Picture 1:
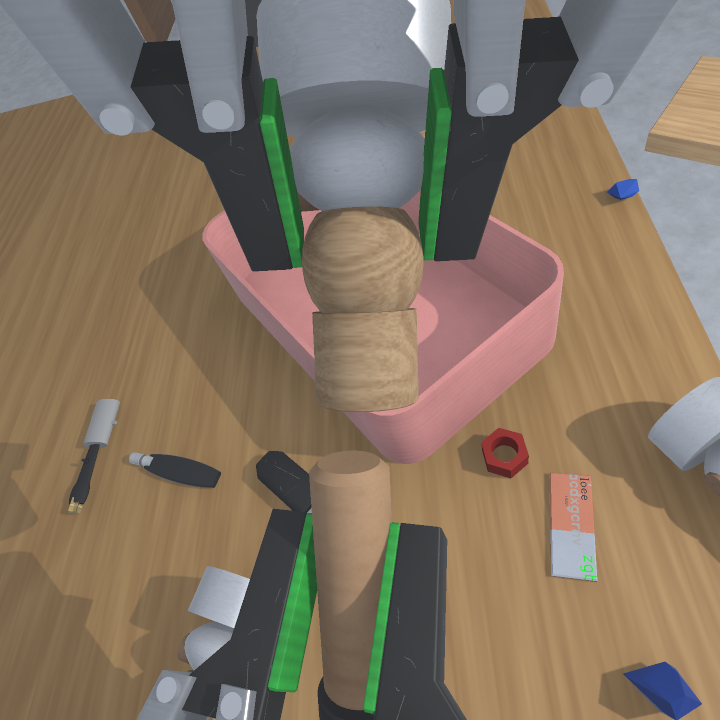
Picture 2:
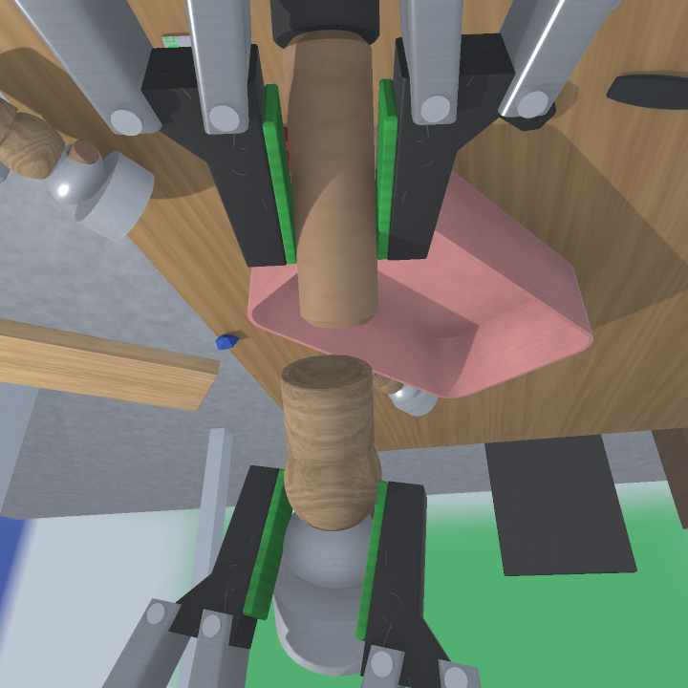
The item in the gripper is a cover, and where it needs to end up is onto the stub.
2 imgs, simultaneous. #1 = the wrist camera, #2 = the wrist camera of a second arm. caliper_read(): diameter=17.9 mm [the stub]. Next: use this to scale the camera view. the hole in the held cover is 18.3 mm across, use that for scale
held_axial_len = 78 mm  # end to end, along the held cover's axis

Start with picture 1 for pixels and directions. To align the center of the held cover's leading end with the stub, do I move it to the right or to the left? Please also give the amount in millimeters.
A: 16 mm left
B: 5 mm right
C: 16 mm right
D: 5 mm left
D
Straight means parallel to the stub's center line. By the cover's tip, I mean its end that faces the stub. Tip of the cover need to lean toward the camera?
No
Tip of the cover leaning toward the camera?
Yes
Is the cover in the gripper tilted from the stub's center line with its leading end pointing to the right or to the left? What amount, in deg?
left, 1°
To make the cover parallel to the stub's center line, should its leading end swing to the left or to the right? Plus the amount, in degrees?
right, 1°
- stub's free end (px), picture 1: (348, 461)
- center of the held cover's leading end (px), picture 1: (367, 400)
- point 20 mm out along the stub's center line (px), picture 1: (344, 373)
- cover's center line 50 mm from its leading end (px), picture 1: (359, 165)
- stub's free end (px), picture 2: (339, 320)
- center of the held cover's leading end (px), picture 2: (326, 370)
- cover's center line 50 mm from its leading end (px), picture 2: (336, 537)
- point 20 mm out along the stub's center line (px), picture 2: (343, 400)
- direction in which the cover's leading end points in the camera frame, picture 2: [-0.05, -0.94, -0.33]
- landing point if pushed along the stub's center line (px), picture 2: (323, 317)
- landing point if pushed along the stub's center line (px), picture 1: (370, 457)
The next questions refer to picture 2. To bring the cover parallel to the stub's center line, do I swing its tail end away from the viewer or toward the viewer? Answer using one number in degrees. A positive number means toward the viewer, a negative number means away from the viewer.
3
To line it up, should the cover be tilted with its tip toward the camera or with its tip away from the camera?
Tilt it 3° with its tip away from the camera.
